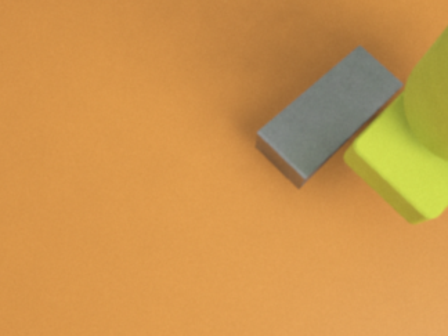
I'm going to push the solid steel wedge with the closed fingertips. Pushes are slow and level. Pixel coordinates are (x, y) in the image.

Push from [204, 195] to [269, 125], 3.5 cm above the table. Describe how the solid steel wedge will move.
It slides, and turns clockwise by about 10° (seen from above).
